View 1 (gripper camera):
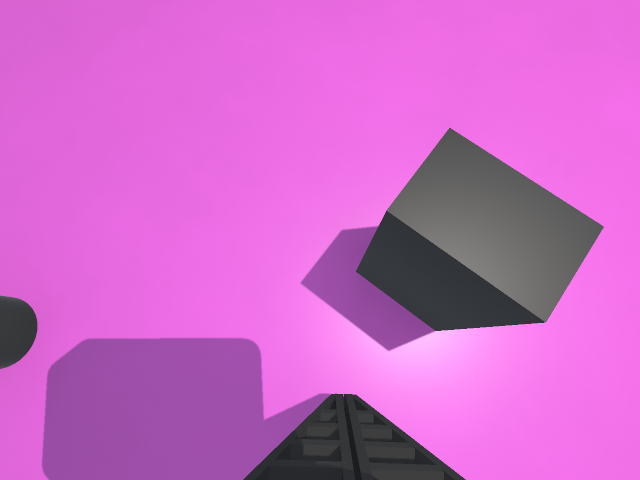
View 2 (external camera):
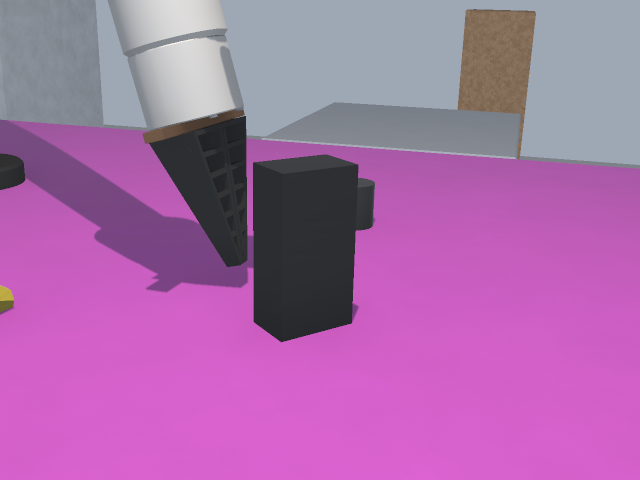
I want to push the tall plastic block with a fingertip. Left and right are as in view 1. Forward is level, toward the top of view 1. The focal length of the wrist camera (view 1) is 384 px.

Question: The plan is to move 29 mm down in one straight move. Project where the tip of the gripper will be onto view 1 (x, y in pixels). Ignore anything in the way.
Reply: (340, 395)

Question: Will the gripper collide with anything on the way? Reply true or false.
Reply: true

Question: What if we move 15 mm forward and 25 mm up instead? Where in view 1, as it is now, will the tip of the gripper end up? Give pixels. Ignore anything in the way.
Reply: (346, 372)

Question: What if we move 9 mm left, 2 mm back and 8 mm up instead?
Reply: (322, 414)
